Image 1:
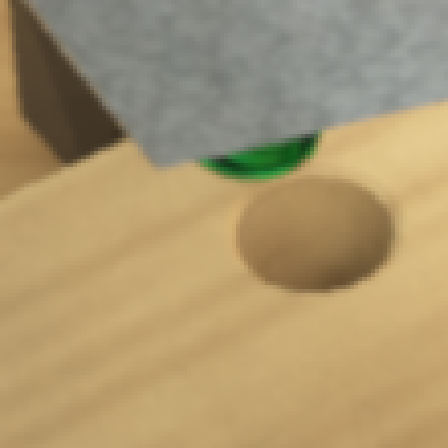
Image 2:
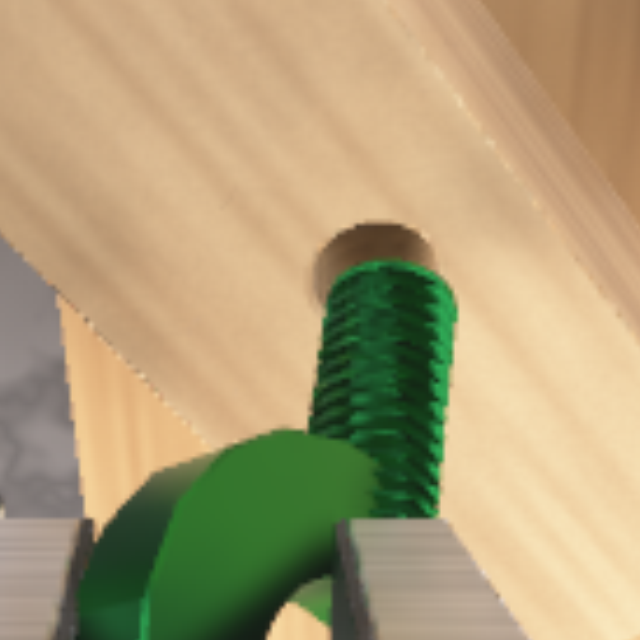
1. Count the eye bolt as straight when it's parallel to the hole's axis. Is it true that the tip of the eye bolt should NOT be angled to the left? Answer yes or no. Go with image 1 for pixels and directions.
yes
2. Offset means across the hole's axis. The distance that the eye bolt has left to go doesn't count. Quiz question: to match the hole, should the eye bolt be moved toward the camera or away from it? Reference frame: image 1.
Toward it
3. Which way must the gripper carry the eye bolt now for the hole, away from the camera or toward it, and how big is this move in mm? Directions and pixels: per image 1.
Toward the camera, 0.8 mm.
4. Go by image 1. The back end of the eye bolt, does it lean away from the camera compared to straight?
No
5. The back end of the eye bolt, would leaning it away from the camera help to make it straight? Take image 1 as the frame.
Yes
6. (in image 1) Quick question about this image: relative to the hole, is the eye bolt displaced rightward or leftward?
It's displaced leftward.
